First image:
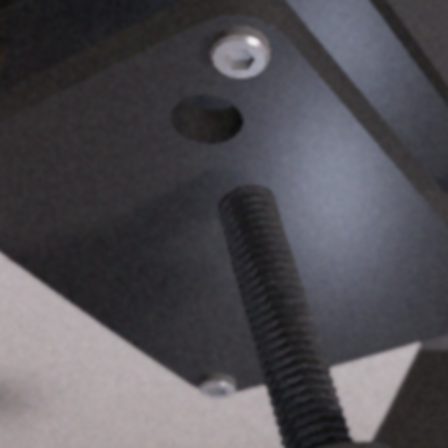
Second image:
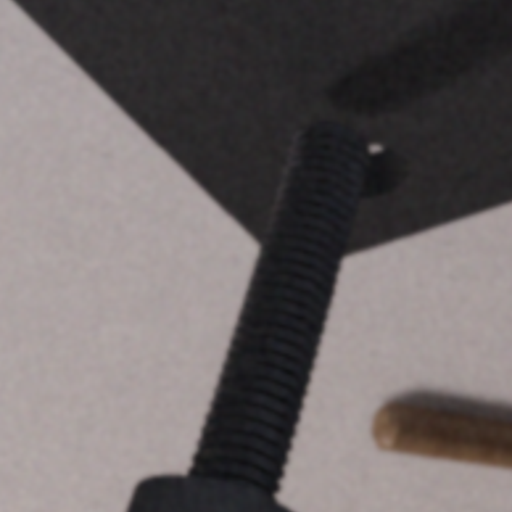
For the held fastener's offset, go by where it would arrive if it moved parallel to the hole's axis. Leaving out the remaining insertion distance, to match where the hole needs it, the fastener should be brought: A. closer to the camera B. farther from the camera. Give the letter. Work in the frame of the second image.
B
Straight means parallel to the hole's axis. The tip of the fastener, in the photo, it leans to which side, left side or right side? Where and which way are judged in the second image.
right
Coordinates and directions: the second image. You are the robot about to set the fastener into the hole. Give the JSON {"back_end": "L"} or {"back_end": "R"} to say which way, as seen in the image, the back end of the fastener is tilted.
{"back_end": "L"}
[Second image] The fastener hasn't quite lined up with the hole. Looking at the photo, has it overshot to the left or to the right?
It has overshot to the left.
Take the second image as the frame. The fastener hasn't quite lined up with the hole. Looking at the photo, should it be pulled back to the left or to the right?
It should be pulled back to the right.
